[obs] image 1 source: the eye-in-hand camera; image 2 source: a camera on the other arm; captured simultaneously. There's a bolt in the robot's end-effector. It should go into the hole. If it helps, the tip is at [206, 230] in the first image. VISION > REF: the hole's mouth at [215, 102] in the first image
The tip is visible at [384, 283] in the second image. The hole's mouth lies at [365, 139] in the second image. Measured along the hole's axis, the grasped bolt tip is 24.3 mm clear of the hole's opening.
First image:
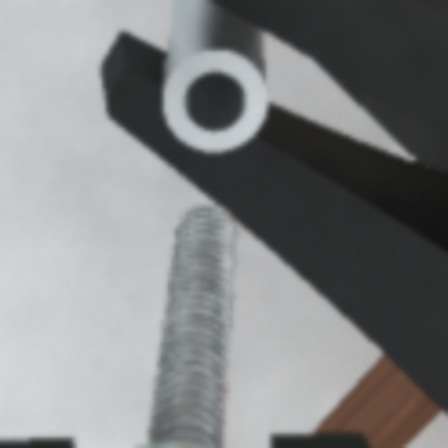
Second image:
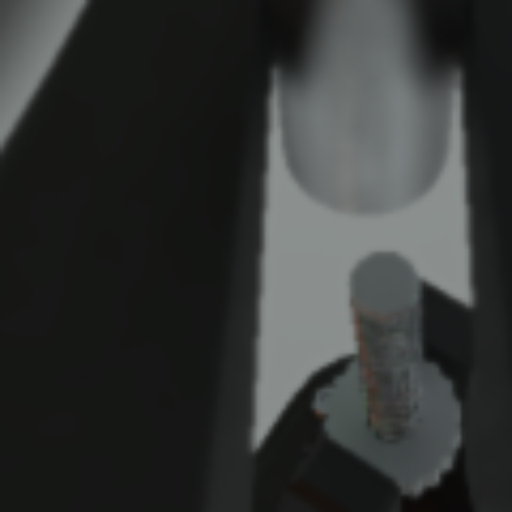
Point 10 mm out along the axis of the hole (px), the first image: [214, 145]
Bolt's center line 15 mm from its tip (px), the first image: [197, 324]
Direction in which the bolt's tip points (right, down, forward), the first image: [0.08, -0.71, 0.70]
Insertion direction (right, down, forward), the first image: [0.04, -0.70, 0.71]
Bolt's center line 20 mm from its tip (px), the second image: [389, 360]
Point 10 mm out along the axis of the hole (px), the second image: [365, 204]
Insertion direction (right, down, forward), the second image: [-0.01, -0.59, -0.81]
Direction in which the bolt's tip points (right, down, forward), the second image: [-0.05, -0.56, -0.83]
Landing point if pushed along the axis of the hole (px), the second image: [387, 141]
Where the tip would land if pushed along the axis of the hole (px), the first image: [209, 114]
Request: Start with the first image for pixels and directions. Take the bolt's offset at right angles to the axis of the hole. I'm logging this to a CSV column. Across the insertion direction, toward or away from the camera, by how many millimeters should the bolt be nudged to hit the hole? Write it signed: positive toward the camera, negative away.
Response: 1.3
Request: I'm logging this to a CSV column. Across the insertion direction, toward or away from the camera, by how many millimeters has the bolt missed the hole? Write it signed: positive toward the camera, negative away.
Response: -1.3
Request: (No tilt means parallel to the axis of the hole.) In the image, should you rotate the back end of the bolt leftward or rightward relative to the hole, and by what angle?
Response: Rightward, 3°
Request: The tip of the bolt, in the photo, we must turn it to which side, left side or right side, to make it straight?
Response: left
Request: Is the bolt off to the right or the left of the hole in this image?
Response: The left
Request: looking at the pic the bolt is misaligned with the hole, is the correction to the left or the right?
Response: to the right
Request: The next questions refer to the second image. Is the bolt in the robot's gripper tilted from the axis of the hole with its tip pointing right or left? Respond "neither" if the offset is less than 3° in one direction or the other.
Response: neither
